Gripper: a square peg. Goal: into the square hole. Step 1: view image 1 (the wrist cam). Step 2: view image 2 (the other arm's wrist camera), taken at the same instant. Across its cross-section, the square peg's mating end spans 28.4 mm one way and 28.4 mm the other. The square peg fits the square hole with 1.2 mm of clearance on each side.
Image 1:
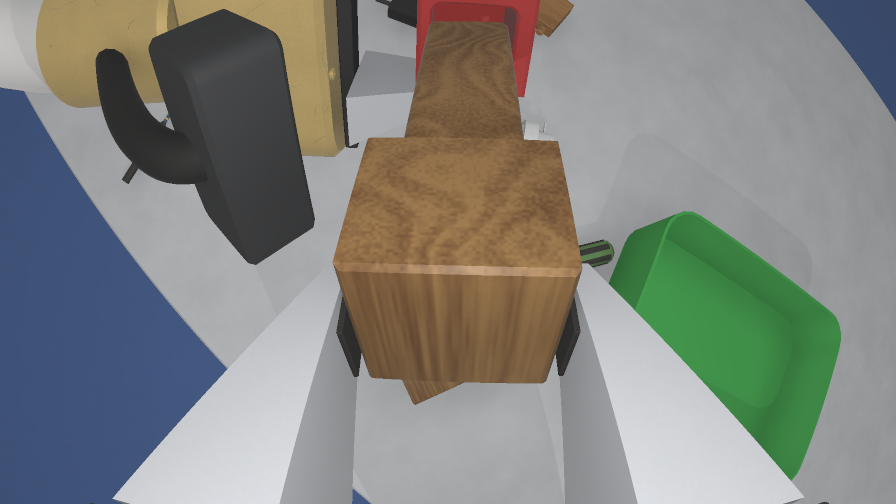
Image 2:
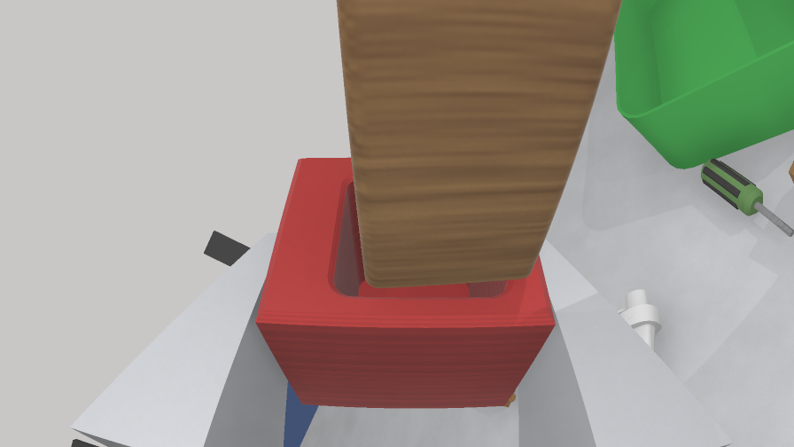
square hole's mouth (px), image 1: (472, 43)
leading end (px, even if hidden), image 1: (468, 55)
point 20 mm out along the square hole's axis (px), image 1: (474, 67)
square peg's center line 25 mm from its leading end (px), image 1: (467, 86)
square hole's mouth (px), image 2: (420, 226)
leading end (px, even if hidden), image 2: (441, 222)
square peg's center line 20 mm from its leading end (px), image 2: (450, 135)
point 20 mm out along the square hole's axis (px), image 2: (424, 140)
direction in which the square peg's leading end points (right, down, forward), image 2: [0.01, 0.65, 0.76]
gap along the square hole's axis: 3 mm
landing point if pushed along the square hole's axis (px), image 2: (440, 232)
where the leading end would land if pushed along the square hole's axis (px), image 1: (468, 52)
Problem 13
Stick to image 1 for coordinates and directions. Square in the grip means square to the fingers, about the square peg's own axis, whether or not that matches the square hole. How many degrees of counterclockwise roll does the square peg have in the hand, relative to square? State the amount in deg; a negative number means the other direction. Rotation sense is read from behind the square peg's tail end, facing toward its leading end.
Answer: 0.0
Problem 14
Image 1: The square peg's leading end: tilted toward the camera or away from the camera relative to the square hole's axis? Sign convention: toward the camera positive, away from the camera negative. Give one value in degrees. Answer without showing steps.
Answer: -0.5
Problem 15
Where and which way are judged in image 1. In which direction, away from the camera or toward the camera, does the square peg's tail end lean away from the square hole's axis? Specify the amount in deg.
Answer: 0.5 degrees toward
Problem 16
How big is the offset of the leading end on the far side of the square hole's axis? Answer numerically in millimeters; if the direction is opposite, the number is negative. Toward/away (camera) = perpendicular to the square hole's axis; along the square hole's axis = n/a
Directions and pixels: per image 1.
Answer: 4
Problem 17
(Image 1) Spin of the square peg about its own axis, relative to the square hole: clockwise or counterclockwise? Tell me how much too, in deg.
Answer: 4.2 degrees counterclockwise
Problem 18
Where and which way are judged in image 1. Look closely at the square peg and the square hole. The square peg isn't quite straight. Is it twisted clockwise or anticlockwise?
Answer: anticlockwise
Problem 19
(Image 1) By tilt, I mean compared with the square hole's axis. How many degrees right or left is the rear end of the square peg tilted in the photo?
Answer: 2.2° left.
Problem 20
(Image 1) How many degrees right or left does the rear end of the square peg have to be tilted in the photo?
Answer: 2.2° right.
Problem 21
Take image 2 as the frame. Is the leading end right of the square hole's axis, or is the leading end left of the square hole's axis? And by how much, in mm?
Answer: 4 mm right
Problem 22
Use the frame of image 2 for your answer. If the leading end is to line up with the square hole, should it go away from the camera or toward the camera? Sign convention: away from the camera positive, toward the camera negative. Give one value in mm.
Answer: 1
